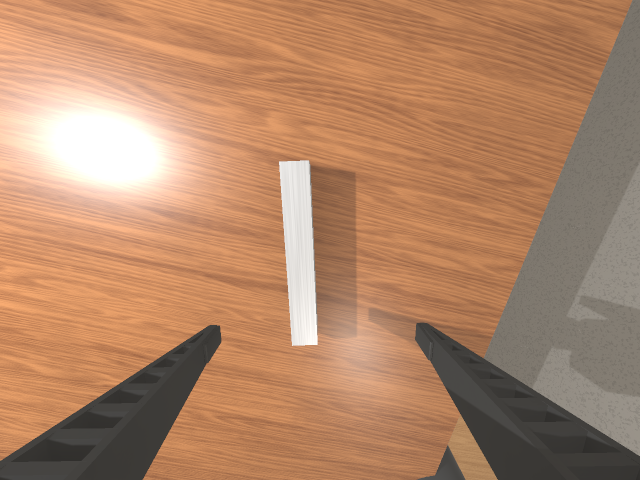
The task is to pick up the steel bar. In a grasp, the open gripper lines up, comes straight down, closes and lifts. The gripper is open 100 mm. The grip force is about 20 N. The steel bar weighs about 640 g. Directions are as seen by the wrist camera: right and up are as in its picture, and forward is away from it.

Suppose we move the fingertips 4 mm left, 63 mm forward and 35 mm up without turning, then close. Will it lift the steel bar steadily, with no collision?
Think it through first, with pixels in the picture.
Open fingertips: [248, 256] and [378, 255]
Their height above the table: 16 mm
Way in: clear.
The fingers overlap it by 15 mm from their tips.
Width at the pads: 19 mm
Once gripped, the pads press on it head-on.
Weight: about 640 g
Center of mass: [301, 254], 1 mm horizontally from the middle of where it's gripped
The pads can hold that.
Answer: Yes.

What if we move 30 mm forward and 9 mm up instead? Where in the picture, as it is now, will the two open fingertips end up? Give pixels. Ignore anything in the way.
[240, 301] and [397, 299]

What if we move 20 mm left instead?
[182, 333] and [377, 331]

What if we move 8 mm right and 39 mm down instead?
[235, 409] and [430, 406]

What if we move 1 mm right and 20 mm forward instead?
[236, 320] and [404, 318]

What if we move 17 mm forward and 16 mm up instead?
[232, 295] and [403, 293]

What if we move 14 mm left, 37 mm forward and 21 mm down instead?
[222, 343] and [371, 341]

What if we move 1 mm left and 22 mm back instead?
[198, 353] and [434, 350]

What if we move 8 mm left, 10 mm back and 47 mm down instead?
[195, 442] and [407, 439]
